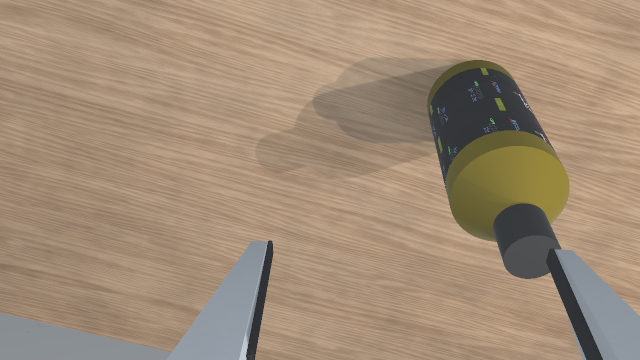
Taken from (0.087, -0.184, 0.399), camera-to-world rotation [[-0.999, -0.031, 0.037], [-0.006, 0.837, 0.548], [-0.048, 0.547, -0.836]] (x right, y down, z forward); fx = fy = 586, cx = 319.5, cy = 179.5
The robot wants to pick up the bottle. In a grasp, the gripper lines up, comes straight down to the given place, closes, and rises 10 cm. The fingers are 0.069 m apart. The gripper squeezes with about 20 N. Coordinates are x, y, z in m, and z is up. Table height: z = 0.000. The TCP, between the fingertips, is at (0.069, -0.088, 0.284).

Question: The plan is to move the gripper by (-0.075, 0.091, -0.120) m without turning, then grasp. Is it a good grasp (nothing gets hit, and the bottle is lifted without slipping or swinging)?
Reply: Yes

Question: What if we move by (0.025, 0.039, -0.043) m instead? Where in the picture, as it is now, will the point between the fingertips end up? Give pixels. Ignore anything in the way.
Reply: (319, 254)
